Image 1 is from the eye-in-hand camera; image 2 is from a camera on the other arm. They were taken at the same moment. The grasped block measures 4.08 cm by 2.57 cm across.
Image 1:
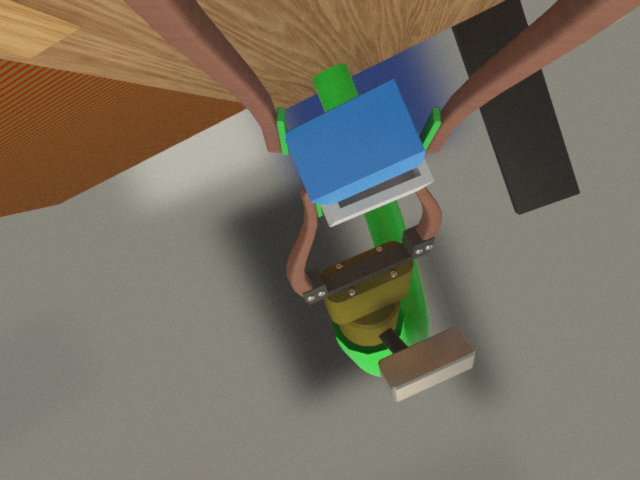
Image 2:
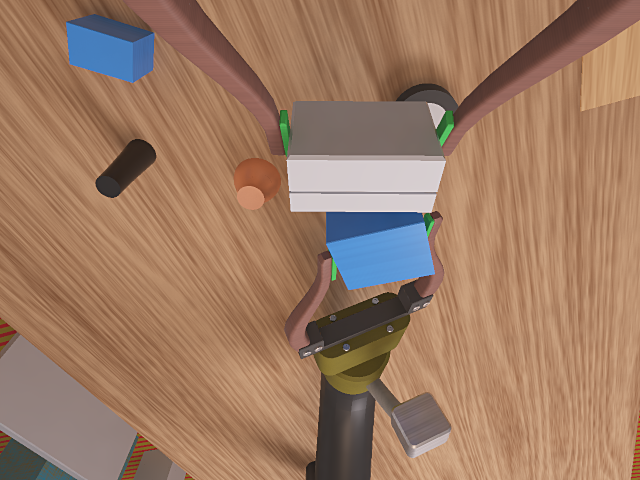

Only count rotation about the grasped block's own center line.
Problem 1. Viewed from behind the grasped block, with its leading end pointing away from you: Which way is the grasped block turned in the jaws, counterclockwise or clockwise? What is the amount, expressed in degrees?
Counterclockwise, 23.3 degrees
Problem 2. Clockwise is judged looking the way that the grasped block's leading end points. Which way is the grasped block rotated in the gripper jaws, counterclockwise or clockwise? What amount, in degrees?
Counterclockwise, 23.3 degrees
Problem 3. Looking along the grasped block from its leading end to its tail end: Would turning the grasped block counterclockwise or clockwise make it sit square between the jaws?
Counterclockwise
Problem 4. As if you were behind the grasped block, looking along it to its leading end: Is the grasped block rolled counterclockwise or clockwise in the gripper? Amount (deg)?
Counterclockwise, 23.3 degrees
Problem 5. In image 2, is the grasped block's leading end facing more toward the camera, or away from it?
Toward
